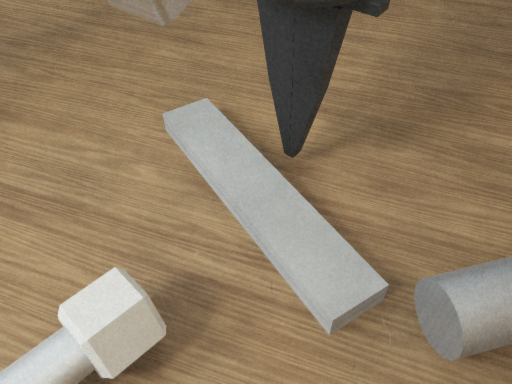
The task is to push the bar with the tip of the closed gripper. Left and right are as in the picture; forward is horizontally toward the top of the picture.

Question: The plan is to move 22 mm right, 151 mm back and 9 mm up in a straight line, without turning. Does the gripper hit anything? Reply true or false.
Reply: true
